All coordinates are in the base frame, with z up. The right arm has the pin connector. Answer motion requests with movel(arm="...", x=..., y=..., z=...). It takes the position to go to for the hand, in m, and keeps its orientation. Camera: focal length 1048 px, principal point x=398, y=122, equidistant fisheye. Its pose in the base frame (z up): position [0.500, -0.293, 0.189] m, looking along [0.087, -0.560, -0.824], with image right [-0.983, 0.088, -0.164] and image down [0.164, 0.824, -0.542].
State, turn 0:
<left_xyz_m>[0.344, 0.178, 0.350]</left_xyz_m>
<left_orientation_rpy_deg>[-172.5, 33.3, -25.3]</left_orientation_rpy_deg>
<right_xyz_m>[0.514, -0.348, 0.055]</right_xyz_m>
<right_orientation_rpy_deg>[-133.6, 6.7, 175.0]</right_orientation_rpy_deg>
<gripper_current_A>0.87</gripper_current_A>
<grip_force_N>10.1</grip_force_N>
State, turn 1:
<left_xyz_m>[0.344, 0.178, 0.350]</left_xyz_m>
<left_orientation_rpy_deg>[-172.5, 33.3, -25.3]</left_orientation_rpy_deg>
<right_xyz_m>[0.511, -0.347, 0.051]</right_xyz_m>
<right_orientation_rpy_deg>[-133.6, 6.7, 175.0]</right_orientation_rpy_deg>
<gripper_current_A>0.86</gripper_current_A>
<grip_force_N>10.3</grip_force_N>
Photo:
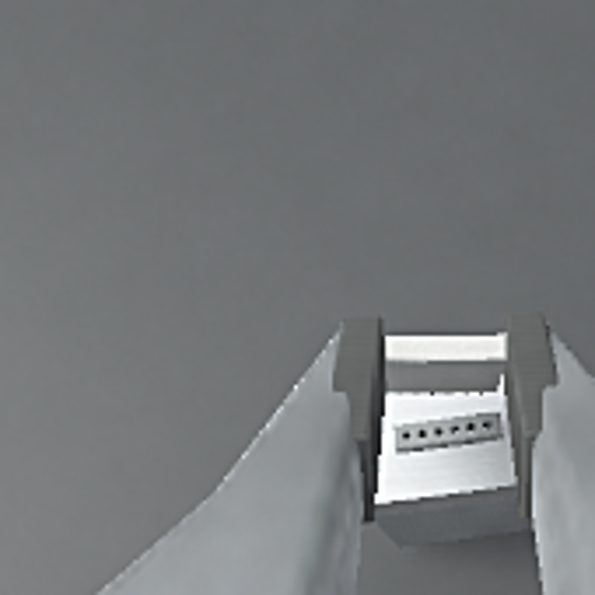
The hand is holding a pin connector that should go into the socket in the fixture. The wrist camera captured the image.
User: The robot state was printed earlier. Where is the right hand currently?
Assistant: [0.511, -0.347, 0.051]
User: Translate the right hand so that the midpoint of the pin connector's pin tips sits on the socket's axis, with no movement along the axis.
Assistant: movel(arm="right", x=0.511, y=-0.342, z=0.051)
